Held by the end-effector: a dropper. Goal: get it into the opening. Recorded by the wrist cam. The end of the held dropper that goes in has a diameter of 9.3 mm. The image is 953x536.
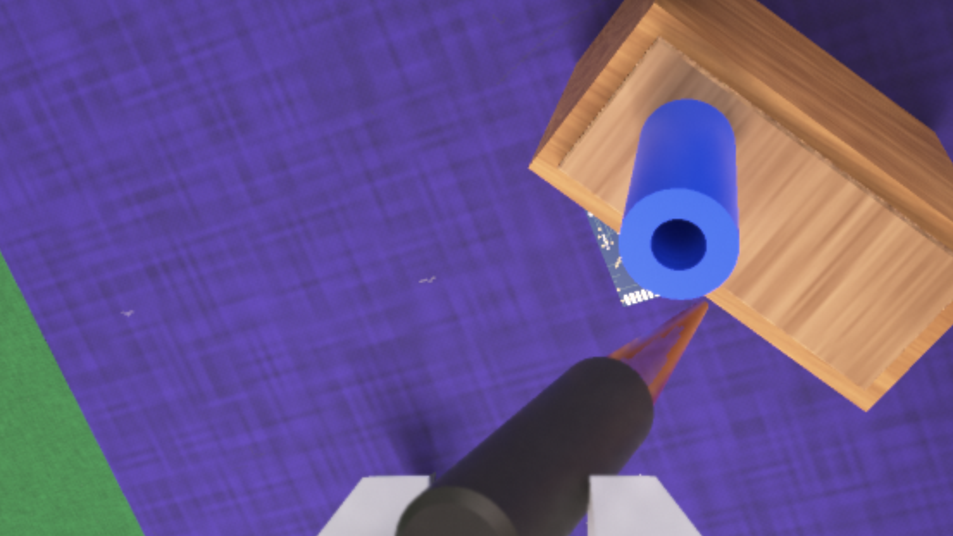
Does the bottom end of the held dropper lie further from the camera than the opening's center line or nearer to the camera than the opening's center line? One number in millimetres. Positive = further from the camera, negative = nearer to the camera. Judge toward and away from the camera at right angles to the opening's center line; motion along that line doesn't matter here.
-1.6

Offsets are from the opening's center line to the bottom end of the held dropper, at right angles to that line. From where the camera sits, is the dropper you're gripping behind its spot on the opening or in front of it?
In front

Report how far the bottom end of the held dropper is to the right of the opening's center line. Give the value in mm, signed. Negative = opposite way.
4.5

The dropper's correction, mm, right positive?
-4.5 mm

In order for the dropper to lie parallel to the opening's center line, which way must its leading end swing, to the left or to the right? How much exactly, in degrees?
11.7° left

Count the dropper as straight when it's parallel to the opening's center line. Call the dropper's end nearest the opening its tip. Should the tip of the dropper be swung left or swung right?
It should be swung left.

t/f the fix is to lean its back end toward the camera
false

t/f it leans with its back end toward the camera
true
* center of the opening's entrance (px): (678, 244)
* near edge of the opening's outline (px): (679, 218)
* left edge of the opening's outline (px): (650, 242)
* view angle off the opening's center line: 23.1°
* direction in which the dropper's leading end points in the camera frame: [0.35, -0.06, 0.94]
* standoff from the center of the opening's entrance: 27.1 mm
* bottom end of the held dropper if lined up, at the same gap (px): (672, 312)
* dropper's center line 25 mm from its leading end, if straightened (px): (700, 387)
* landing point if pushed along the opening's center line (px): (704, 238)
